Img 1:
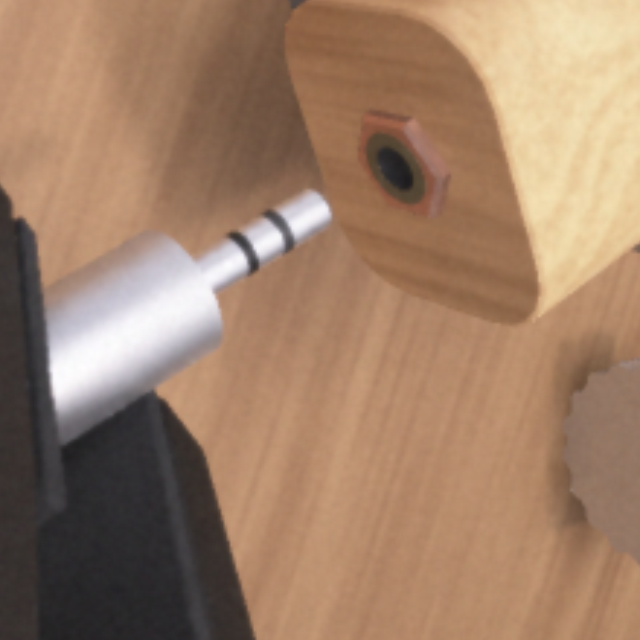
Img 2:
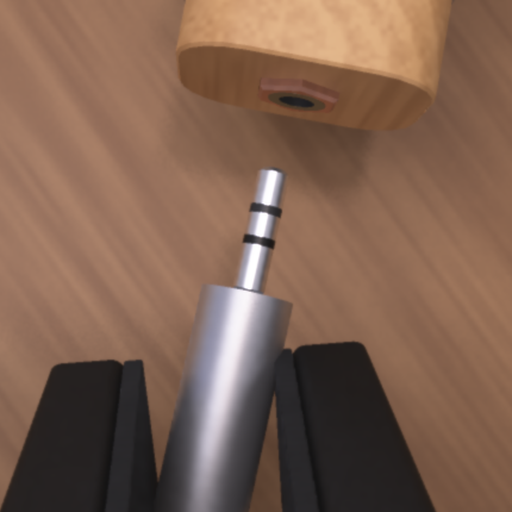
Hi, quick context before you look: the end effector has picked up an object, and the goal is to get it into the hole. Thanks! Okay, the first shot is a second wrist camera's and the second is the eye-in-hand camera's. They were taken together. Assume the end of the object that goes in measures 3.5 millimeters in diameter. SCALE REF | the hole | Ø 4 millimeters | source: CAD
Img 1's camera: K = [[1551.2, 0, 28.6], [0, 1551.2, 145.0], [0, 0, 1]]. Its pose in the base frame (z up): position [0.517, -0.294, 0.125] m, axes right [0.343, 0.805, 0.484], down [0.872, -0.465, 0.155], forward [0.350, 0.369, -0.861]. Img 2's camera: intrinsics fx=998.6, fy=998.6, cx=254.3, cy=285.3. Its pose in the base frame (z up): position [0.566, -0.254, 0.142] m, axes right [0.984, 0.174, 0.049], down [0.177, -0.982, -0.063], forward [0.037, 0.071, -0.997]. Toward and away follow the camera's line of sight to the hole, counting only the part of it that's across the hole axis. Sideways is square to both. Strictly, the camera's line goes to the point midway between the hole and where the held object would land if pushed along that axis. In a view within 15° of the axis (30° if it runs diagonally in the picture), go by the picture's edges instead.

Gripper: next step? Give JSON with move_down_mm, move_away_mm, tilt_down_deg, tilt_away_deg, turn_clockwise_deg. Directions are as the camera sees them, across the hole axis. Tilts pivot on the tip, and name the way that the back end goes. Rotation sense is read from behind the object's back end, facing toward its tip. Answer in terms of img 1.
{"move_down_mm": 0.8, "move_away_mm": 0.8, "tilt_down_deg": 2, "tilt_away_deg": 1, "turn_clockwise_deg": 0}
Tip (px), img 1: [320, 205]
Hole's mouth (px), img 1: [395, 168]
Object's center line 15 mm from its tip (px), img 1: [167, 297]
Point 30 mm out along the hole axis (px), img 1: [96, 364]
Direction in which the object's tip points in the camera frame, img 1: [0.82, -0.43, 0.38]
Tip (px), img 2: [274, 169]
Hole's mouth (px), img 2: [296, 101]
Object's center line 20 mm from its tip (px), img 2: [235, 348]
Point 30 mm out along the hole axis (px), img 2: [249, 369]
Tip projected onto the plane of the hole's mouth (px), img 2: [287, 99]
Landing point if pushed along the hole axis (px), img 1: [394, 157]

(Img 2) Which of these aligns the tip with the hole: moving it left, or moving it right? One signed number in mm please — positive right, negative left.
+1.1
